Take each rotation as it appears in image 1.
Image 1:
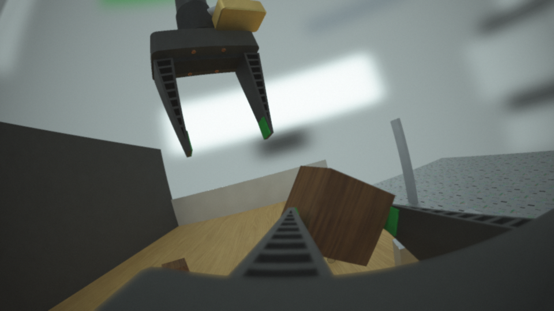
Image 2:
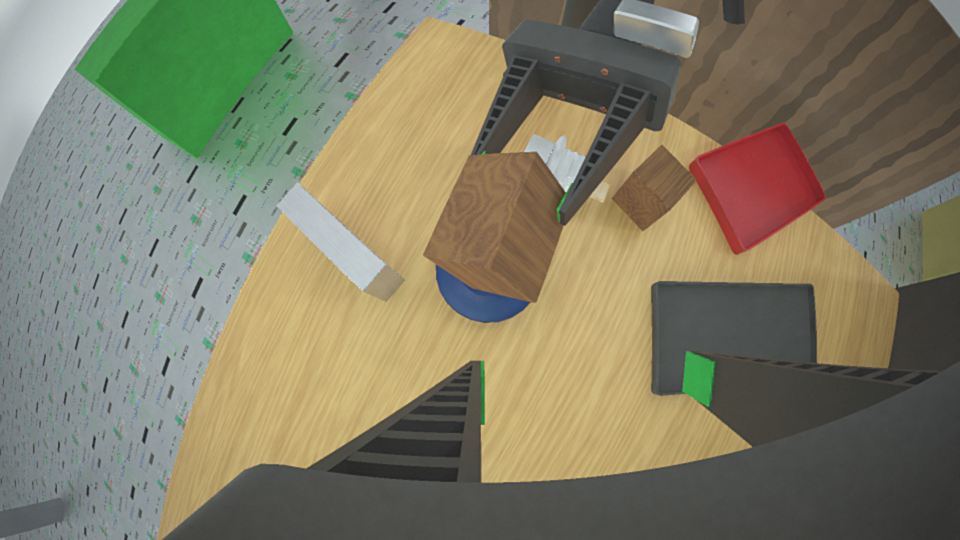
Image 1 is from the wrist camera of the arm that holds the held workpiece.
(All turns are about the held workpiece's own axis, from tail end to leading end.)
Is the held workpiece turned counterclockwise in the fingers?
No
